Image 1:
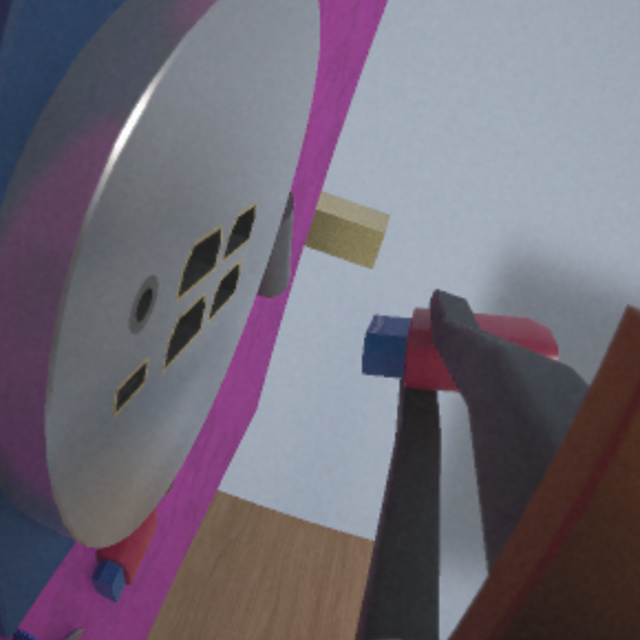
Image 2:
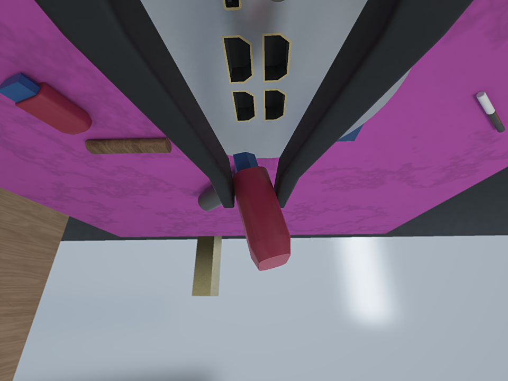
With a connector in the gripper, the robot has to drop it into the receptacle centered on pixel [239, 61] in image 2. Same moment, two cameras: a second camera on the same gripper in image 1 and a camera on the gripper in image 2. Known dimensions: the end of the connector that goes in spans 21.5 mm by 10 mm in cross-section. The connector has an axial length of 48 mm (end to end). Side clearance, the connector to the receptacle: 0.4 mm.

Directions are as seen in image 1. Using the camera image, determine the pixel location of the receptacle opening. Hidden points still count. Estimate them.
(187, 327)

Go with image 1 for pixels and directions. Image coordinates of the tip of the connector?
(368, 340)

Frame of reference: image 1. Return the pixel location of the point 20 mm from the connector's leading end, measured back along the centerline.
(444, 348)

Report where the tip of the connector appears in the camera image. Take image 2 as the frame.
(244, 165)

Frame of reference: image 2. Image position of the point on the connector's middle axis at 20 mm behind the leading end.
(255, 201)

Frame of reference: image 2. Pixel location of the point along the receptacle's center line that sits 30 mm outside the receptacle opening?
(237, 111)

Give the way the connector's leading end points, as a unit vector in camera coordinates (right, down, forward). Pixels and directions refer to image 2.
[-0.26, -0.84, 0.47]

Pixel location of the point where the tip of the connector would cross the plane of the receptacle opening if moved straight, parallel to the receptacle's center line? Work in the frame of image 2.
(245, 102)

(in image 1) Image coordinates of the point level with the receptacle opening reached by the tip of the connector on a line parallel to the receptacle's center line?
(223, 289)

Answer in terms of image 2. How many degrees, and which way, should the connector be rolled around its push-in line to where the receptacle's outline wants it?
3° counterclockwise.

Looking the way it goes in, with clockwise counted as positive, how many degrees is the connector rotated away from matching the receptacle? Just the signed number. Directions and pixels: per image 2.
+3

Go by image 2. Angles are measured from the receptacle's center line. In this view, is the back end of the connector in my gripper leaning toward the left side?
No

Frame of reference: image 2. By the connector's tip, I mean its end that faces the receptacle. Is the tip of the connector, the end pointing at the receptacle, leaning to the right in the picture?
No

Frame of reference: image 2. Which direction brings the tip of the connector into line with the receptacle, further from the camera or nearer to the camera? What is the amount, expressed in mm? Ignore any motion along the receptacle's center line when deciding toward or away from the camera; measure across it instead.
24.9 mm nearer

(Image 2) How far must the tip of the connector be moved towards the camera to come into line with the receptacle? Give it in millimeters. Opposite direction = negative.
+24.9

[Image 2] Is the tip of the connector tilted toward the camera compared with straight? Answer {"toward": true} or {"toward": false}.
{"toward": false}

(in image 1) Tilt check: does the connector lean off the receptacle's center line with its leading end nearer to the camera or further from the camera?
Further

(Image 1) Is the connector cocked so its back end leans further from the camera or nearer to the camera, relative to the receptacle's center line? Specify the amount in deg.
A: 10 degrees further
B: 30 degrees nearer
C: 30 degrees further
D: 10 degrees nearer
D

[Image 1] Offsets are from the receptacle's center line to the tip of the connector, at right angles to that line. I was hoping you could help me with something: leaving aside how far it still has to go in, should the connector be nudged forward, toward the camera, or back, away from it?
forward

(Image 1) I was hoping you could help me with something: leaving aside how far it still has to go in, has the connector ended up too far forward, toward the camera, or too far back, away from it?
back
